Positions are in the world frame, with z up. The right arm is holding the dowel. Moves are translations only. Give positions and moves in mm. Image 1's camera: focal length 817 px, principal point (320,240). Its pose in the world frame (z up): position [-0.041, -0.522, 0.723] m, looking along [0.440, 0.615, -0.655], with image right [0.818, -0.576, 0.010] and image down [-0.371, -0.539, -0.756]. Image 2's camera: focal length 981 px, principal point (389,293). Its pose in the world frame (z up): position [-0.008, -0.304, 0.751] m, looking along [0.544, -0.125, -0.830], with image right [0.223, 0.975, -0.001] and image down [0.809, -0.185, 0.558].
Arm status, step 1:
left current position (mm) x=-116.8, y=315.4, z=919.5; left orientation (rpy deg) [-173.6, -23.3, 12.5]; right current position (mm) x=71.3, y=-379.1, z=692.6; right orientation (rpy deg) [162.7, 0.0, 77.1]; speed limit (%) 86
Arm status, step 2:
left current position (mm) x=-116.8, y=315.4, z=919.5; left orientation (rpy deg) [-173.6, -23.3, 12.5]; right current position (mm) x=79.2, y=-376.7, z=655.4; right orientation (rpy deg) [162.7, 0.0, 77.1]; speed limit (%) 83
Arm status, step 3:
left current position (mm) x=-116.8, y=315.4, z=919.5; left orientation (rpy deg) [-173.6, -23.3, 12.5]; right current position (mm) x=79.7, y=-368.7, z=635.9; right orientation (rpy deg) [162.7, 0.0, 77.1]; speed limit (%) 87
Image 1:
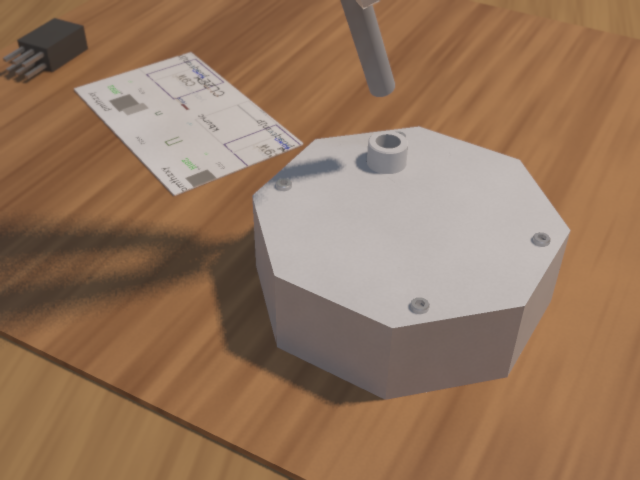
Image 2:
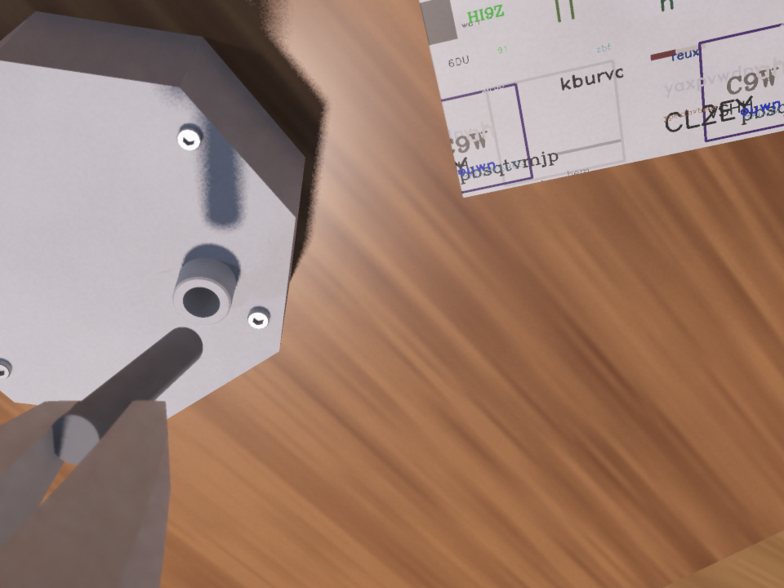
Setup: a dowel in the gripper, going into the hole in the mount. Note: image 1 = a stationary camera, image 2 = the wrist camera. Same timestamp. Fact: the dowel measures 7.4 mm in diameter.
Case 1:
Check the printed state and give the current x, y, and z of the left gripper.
x=-116.8, y=315.4, z=919.5
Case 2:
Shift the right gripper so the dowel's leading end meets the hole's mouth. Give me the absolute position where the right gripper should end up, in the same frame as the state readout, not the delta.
x=82.8, y=-369.5, z=616.9
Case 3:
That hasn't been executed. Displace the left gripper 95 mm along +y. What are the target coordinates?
x=-116.8, y=410.4, z=919.5
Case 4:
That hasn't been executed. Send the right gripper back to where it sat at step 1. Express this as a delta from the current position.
x=-8.4, y=-10.4, z=56.7
